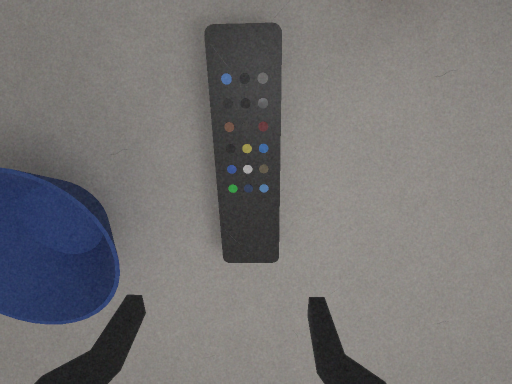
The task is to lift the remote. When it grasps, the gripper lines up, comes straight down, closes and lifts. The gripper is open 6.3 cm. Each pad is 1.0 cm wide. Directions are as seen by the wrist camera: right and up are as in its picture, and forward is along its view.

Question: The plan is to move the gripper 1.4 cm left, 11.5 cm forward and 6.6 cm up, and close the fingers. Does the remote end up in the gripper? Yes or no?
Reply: No
